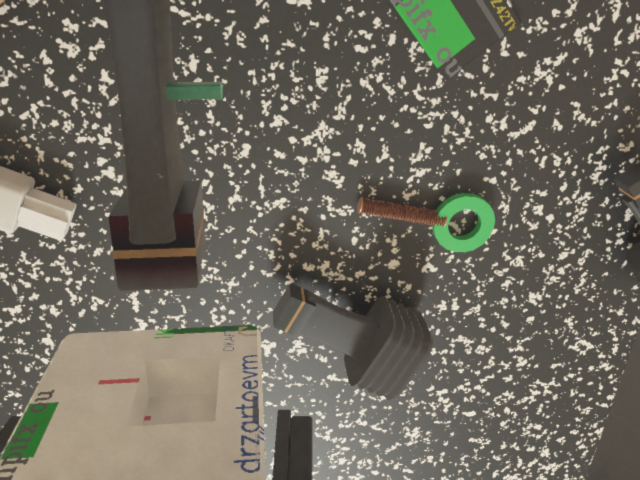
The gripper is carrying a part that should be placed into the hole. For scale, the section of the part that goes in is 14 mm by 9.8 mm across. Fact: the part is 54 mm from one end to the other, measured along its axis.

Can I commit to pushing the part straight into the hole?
Yes. It's lined up and straight, so slide it straight in.

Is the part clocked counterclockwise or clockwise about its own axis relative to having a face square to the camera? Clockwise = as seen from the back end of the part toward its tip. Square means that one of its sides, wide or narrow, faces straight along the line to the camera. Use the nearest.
Clockwise
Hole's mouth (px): [177, 388]
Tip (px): [165, 267]
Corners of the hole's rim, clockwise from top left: [144, 360], [220, 356], [215, 421], [126, 426]
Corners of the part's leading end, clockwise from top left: [138, 249], [204, 246], [196, 287], [120, 291]
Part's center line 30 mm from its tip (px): [143, 32]
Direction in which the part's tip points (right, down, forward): [0.00, 0.93, 0.37]
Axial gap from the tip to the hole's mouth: 19.4 mm
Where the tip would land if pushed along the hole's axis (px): [177, 388]
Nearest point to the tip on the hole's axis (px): [165, 267]
